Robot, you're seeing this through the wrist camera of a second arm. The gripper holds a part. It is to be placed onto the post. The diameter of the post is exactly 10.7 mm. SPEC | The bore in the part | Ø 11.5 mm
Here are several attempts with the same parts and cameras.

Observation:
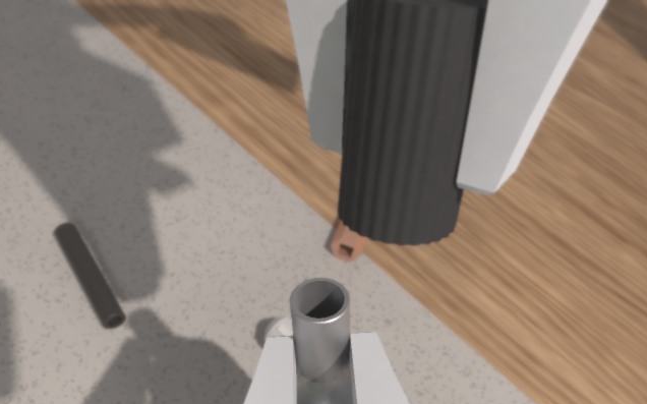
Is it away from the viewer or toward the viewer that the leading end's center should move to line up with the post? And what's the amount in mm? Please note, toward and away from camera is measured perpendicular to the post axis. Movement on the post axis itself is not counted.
3 mm away
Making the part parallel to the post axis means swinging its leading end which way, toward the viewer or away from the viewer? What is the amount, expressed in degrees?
14° away
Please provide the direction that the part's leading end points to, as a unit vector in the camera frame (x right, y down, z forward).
[-0.06, 0.81, 0.59]
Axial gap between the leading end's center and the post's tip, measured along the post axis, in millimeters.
22 mm

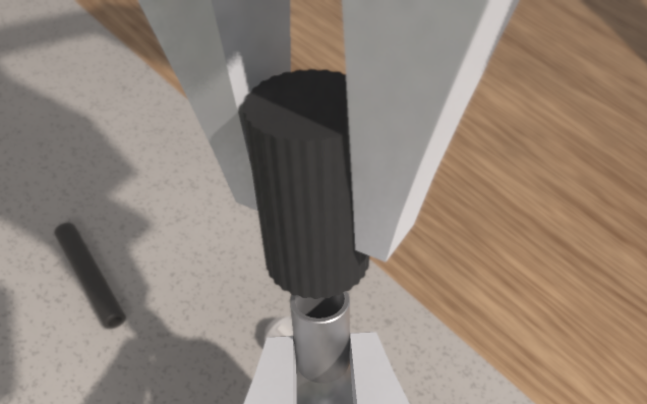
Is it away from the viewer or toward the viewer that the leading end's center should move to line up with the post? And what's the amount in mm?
0 mm
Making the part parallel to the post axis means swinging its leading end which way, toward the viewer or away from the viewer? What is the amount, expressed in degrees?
0°
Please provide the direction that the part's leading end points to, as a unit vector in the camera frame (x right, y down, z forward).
[0.03, 0.65, 0.76]
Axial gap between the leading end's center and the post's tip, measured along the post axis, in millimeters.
10 mm

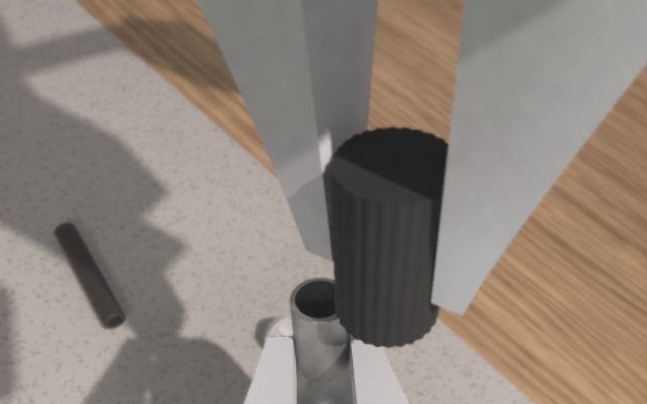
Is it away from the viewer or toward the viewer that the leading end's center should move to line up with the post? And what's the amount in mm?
5 mm away
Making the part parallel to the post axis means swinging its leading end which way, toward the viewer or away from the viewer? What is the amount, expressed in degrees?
1° away
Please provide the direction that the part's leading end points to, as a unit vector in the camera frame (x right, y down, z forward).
[0.04, 0.66, 0.75]
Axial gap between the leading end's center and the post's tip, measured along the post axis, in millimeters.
4 mm
